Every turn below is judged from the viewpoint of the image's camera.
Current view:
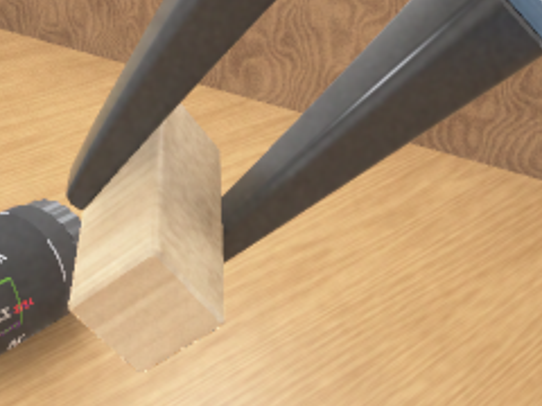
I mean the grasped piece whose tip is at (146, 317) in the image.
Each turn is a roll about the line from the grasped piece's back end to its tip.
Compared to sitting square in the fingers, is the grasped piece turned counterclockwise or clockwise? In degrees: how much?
clockwise, 11 degrees

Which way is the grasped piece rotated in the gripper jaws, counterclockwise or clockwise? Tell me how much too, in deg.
clockwise, 11 degrees
